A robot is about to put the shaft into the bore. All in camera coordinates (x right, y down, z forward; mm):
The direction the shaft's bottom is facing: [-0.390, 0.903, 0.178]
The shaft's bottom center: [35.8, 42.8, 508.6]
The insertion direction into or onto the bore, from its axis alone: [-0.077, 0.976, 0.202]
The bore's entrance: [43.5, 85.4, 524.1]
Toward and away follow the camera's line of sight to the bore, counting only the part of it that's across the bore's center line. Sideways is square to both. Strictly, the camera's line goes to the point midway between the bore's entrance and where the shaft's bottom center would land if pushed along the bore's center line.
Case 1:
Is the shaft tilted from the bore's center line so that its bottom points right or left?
Left
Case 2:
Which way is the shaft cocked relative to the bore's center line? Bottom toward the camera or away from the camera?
Toward
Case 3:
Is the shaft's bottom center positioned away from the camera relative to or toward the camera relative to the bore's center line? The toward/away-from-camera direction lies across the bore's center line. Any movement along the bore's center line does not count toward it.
Toward
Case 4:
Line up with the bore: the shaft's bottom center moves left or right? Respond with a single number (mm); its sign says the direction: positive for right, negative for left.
10.4
